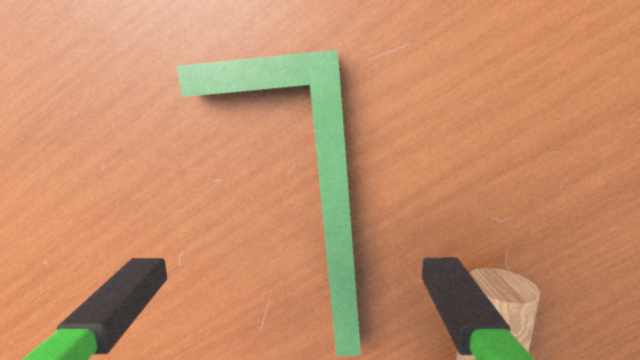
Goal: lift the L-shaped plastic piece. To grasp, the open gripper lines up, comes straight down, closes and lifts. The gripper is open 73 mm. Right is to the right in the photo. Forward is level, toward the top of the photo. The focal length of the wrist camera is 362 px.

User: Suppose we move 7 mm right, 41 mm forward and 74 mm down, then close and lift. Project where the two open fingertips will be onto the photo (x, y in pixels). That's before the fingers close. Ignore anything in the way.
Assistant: (240, 107) and (401, 106)

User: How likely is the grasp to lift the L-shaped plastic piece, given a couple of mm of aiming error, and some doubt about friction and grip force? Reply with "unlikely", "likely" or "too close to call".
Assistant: unlikely
